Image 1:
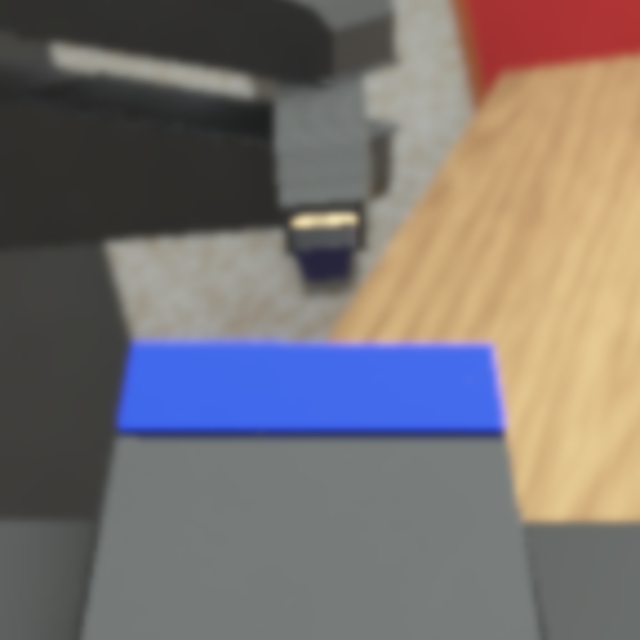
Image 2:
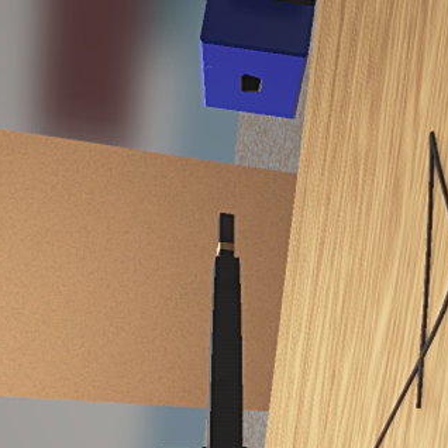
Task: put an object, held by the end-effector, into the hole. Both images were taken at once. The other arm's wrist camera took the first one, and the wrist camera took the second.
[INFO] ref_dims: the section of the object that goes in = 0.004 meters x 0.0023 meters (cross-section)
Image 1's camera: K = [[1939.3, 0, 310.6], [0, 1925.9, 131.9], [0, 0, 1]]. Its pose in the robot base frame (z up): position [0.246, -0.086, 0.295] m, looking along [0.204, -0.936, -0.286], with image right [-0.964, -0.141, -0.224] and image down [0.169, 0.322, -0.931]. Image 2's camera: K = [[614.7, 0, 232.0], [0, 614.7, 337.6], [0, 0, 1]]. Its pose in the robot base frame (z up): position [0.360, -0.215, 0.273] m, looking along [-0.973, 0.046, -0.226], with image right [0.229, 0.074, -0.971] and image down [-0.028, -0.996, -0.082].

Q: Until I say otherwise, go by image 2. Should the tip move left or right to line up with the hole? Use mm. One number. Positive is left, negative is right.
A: -0.5

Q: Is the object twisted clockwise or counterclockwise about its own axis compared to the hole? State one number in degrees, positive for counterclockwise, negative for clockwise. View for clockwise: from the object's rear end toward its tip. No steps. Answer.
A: -5

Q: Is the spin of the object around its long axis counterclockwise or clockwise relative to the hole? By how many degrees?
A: Clockwise, 5°

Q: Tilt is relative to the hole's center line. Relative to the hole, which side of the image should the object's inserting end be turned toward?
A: Right

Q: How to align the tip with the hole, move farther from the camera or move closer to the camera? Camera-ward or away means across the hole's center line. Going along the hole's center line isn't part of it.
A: Closer

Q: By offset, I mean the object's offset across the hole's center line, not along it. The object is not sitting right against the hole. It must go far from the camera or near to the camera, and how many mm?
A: Near to the camera, by 0.7 mm.

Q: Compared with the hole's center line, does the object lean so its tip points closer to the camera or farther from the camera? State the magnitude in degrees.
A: Farther, 1°

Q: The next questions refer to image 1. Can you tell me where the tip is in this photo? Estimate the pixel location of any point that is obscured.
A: [325, 264]

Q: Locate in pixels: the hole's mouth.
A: [313, 474]

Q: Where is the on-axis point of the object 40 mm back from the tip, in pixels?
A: [322, 102]

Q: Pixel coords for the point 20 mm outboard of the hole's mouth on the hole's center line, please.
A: [314, 288]

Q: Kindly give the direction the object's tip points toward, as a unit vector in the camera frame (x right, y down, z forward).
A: [0.00, 0.26, -0.97]

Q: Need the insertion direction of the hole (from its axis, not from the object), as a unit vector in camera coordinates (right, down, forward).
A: [-0.01, 0.40, -0.92]

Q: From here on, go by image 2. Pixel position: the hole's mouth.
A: [251, 84]

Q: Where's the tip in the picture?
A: [226, 217]

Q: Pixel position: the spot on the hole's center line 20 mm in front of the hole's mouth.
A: [231, 203]

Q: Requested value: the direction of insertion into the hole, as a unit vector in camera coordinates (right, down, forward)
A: [0.15, -0.97, 0.18]

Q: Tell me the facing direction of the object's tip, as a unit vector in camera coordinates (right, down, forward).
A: [0.01, -0.98, 0.18]

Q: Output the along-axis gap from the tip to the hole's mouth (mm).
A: 22.1 mm

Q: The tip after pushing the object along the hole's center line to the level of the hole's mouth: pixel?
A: [247, 86]

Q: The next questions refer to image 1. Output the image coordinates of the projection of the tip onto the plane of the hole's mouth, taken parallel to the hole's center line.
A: [325, 466]
